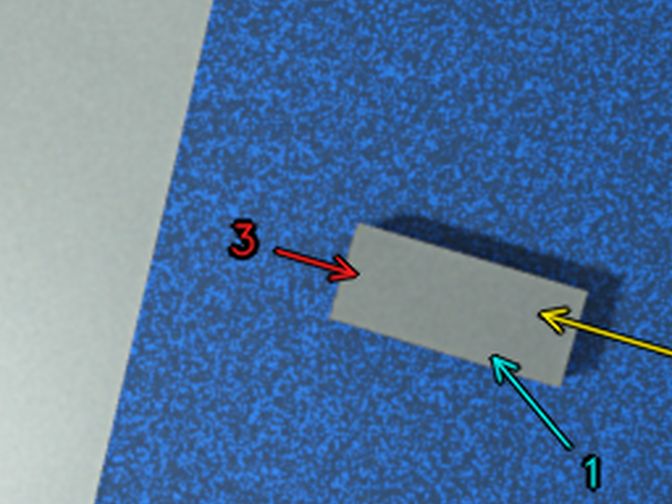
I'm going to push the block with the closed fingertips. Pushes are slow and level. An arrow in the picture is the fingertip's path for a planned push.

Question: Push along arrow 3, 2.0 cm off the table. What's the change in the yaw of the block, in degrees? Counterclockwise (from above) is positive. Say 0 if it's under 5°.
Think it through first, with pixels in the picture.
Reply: The push goes from (277, 250) to (354, 274).
In the picture, it goes mostly right.
The center of mass is at (453, 305).
The push's line passes through the center of mass.
Pushing right, through the center of mass, slides it with almost no turn.
Answer: 0
